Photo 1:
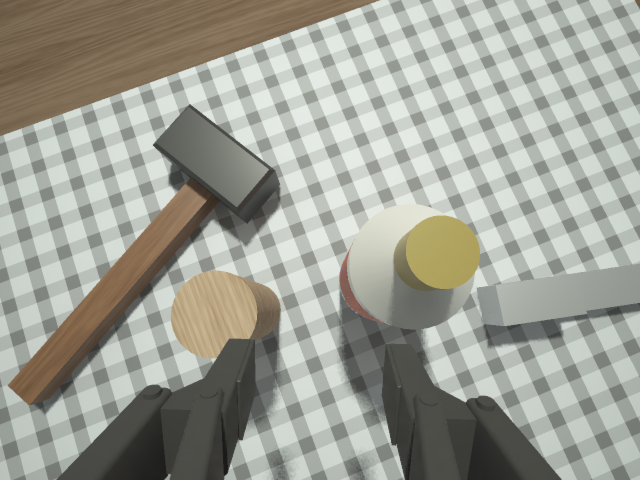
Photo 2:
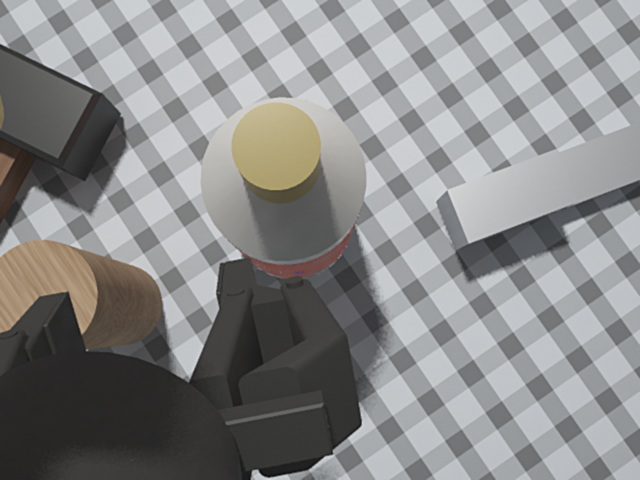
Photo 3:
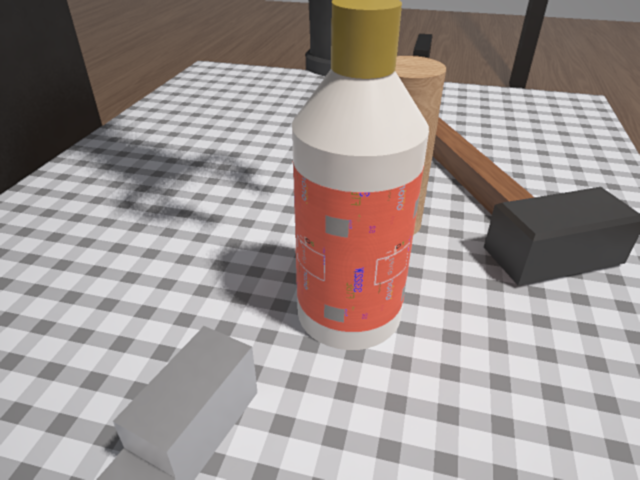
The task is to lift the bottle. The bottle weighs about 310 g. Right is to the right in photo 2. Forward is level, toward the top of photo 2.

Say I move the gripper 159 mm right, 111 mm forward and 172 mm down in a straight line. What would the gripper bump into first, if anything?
The bottle
